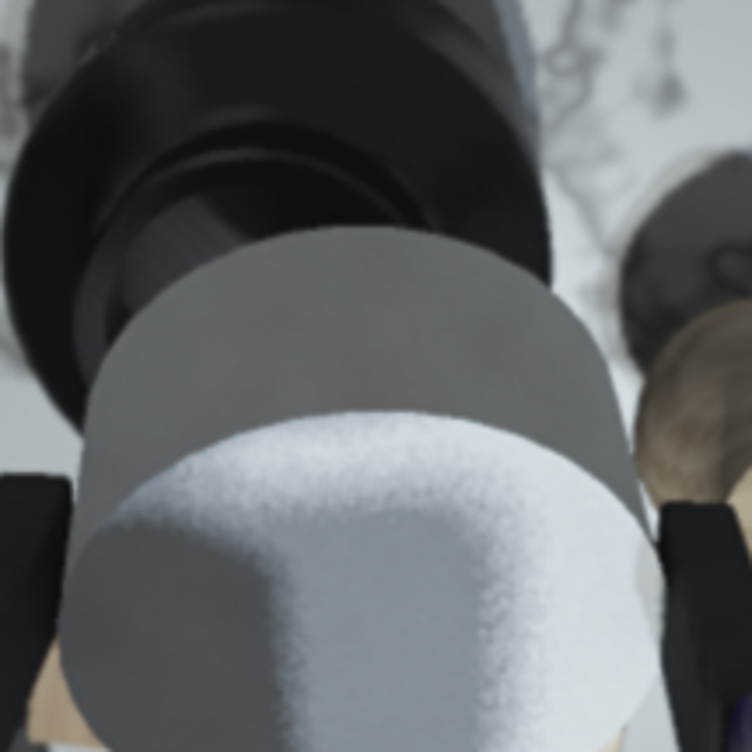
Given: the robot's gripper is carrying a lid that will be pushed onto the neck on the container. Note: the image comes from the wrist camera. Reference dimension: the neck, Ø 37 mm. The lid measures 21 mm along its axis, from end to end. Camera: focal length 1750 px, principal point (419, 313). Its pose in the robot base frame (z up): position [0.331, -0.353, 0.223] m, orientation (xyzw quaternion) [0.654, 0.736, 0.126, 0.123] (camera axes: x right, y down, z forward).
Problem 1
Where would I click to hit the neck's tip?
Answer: (258, 332)
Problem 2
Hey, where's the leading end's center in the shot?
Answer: (354, 447)
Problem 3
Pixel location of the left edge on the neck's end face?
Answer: (80, 295)
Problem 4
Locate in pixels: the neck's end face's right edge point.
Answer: (434, 369)
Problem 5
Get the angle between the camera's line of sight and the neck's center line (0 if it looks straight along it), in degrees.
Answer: 21.8 deg
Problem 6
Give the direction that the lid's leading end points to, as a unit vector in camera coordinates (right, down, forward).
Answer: [-0.07, -0.59, 0.80]
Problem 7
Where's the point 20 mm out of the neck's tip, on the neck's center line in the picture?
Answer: (234, 414)
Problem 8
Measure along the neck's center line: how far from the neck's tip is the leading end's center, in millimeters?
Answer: 34.7 mm
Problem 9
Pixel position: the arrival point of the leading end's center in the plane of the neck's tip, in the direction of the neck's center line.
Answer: (373, 298)
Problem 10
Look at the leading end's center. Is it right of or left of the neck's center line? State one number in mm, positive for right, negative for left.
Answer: 10.3
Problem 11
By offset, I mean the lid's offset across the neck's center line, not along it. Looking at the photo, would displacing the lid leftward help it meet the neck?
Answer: Yes
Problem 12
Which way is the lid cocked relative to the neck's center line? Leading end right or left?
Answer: left
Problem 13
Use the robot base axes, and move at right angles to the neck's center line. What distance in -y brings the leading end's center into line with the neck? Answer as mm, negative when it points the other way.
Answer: 10.8
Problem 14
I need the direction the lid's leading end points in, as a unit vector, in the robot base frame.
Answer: [-0.27, -0.11, -0.96]
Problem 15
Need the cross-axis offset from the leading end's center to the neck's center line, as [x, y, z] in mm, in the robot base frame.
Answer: [4.9, -10.8, 0.0]
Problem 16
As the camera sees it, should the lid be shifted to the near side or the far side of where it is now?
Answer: the far side
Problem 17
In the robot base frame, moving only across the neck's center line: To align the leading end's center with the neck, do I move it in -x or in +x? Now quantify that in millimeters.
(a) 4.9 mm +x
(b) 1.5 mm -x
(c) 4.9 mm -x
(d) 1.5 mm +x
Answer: a
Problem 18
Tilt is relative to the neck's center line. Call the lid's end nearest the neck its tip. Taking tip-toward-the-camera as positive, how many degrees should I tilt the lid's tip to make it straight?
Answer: -14.8 degrees
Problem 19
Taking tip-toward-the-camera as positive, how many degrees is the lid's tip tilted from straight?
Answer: 14.8 degrees
